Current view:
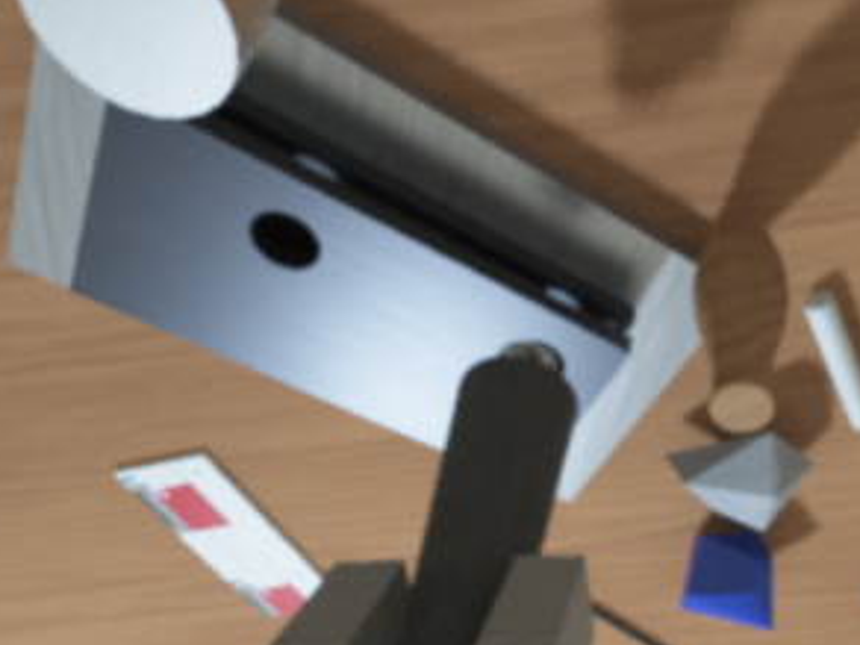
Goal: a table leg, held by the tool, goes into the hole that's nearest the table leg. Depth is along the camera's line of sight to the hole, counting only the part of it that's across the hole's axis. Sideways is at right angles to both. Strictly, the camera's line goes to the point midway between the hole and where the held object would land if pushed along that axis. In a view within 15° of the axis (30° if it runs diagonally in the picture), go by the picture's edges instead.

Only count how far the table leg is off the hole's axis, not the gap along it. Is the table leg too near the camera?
Yes
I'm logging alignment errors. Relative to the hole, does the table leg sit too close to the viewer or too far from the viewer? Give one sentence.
It sits too close to the viewer.
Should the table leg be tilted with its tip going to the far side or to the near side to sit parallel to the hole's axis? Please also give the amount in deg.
0 degrees
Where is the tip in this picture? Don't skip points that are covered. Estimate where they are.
(527, 364)
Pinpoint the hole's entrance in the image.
(535, 363)
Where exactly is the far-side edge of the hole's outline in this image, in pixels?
(530, 385)
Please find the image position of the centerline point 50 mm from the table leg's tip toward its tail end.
(490, 515)
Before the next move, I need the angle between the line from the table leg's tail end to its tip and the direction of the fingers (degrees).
20 degrees
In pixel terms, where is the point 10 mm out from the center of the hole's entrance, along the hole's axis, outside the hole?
(529, 387)
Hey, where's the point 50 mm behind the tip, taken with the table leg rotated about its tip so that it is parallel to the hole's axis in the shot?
(490, 515)
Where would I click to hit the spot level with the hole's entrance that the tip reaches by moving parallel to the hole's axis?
(540, 314)
